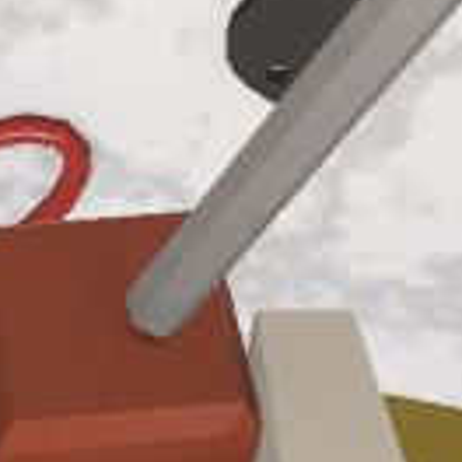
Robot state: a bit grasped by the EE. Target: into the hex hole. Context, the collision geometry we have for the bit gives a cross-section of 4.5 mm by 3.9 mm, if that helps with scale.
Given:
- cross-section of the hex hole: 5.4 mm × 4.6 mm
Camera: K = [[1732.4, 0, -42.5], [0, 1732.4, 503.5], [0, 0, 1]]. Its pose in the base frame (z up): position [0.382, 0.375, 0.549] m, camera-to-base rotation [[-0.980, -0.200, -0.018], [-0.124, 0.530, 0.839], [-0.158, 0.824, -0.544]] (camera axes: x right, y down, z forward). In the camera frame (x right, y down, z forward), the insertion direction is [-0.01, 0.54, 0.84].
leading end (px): [152, 312]
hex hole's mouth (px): [150, 315]
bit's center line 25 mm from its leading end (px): [346, 77]
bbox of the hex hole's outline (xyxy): [115, 288, 185, 344]
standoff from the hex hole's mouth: 2.5 mm
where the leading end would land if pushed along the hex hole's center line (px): [148, 335]
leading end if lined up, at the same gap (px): [153, 293]
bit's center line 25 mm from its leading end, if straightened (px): [198, 33]
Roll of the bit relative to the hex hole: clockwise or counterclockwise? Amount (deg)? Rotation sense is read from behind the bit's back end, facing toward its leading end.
counterclockwise, 5 deg
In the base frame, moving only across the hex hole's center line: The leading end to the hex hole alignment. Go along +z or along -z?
-z
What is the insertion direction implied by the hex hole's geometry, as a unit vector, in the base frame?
[-0.11, 0.99, -0.01]
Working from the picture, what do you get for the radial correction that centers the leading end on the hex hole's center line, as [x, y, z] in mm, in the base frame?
[0.1, 0.0, -1.7]
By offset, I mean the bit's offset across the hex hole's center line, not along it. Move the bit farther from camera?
Yes
